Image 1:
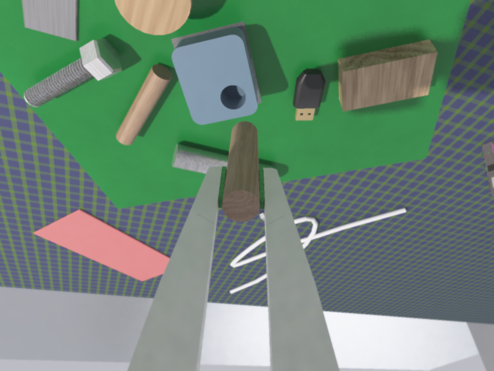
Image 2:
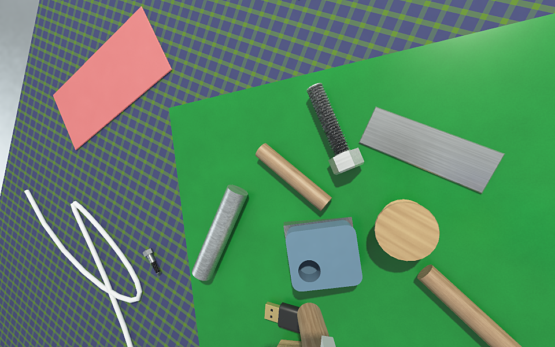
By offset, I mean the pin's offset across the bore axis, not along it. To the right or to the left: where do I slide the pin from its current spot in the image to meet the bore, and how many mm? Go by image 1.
To the left, 7 mm
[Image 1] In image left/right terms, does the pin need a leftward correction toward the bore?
Yes
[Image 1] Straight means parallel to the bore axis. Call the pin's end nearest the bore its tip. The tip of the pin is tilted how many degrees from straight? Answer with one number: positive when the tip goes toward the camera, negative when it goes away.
-6°
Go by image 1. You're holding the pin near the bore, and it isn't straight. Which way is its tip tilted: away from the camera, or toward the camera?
away
